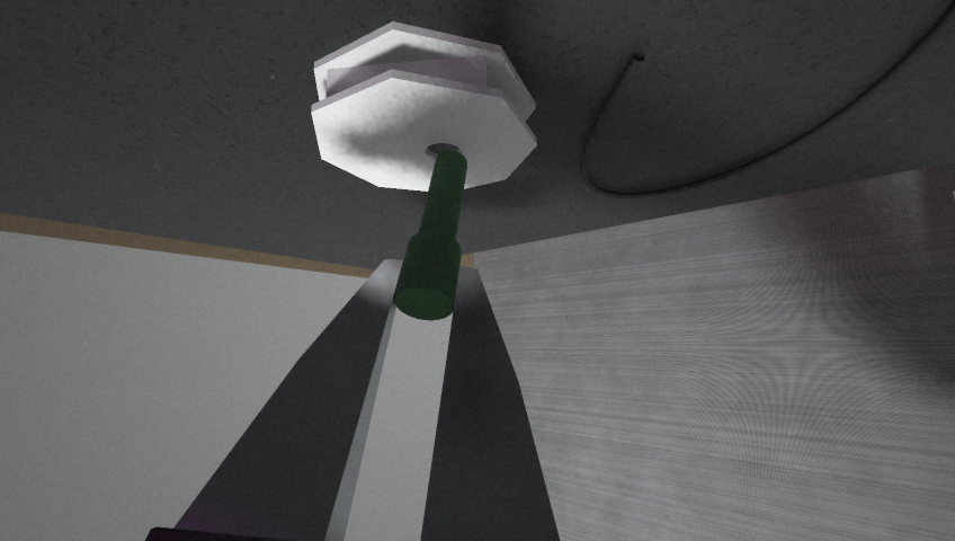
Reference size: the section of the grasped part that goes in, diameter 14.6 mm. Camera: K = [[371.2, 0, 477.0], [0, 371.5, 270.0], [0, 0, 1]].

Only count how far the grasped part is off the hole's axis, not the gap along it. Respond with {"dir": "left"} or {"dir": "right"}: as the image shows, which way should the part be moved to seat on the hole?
{"dir": "left"}

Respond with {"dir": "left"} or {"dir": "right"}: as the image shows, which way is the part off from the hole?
{"dir": "right"}

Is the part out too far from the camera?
No

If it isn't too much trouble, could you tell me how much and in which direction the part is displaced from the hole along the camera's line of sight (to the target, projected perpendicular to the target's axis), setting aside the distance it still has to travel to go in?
1.8 mm toward the camera

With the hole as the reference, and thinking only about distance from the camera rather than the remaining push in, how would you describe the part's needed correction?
Further from the camera

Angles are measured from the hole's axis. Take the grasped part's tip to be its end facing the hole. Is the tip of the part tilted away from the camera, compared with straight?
Yes

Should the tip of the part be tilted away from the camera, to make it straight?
No

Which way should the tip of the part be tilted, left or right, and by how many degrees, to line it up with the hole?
Left, 8 degrees
